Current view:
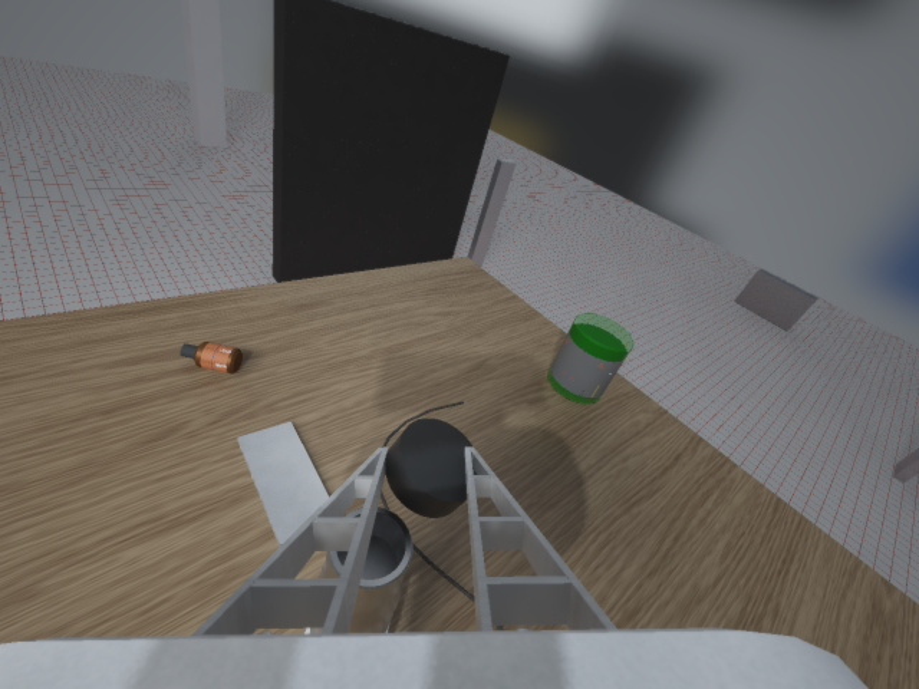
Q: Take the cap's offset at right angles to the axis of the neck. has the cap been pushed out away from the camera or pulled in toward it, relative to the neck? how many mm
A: pushed out away from the camera, 25.5 mm
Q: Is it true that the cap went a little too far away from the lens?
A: Yes
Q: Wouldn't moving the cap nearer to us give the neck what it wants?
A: Yes
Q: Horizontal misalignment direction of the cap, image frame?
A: right
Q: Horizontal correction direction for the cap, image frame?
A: left
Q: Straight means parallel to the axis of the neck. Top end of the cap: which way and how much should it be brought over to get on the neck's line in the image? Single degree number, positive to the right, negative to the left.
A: -16°
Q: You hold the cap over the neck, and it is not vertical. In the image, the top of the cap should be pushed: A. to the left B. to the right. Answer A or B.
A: A
